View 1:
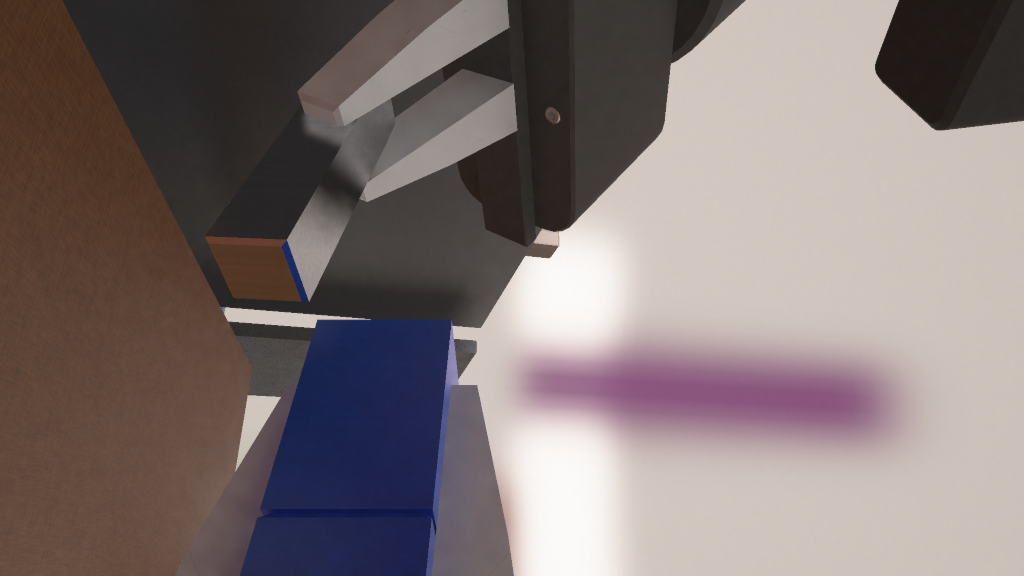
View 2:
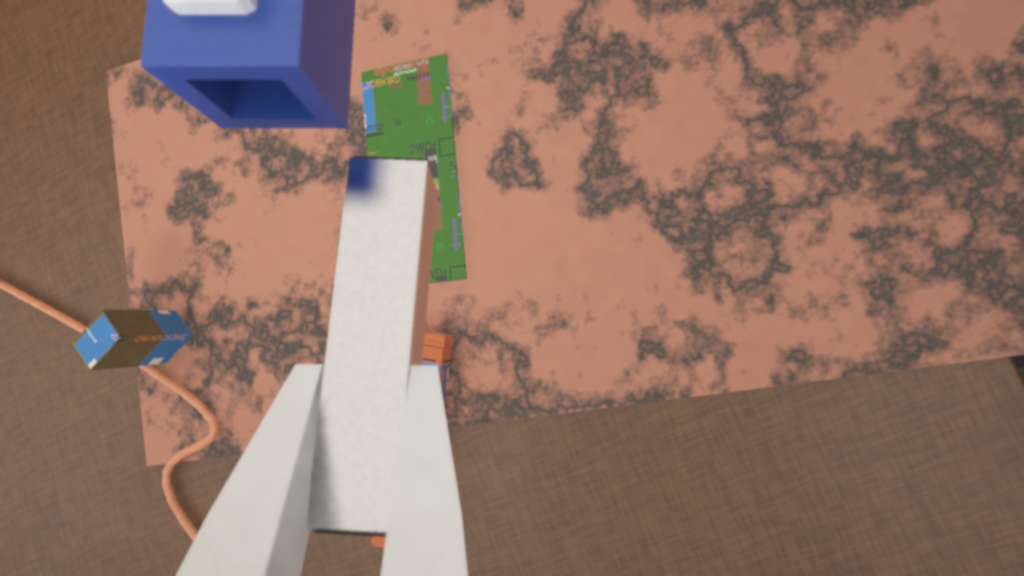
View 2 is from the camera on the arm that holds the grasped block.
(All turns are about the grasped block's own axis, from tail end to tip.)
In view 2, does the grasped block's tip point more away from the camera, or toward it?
Away

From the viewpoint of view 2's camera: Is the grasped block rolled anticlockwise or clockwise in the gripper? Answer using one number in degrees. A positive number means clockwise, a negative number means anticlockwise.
-2

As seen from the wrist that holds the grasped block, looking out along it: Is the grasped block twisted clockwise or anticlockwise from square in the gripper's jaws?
Anticlockwise

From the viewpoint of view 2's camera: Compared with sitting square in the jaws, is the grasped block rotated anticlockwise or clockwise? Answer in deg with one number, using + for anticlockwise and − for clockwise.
2

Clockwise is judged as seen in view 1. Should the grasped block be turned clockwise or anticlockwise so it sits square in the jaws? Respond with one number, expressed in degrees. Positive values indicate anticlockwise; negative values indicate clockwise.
2

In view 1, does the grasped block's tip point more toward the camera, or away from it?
Toward
